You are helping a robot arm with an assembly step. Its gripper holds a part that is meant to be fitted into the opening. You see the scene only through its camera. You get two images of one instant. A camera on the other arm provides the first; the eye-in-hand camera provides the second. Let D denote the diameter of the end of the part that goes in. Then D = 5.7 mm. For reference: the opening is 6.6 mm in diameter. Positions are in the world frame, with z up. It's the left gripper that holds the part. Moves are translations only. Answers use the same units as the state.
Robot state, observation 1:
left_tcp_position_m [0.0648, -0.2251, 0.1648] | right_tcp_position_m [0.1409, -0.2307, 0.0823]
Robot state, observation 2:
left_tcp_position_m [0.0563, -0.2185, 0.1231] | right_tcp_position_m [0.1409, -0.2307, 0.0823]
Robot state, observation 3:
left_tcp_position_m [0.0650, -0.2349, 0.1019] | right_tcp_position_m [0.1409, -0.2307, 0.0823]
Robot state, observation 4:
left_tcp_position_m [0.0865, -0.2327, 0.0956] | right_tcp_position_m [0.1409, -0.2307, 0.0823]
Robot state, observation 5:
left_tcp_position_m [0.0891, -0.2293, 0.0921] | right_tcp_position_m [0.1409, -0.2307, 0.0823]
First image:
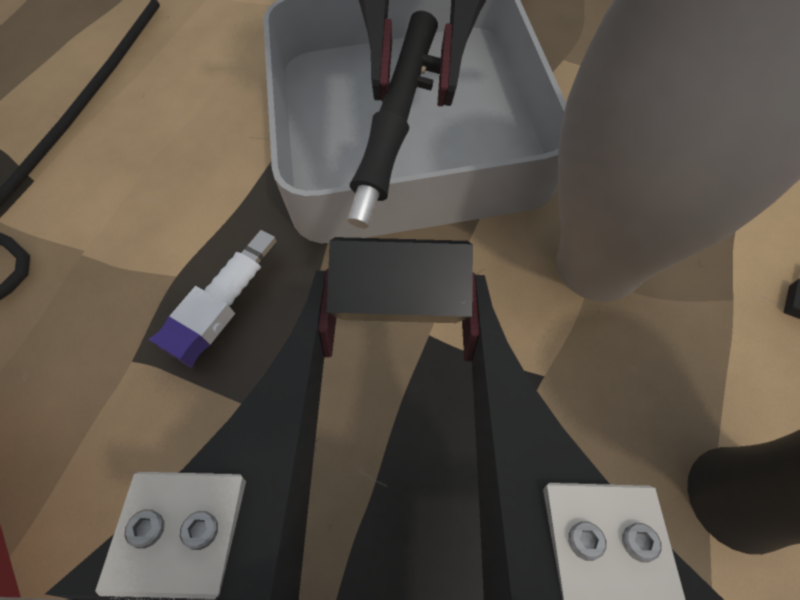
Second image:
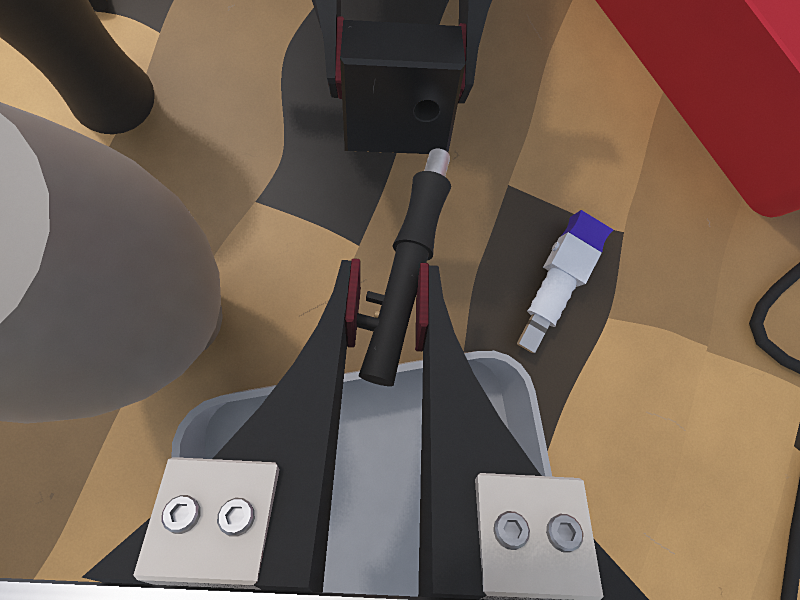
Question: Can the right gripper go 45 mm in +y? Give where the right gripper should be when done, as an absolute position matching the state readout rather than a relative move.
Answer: [0.1409, -0.1857, 0.0823]
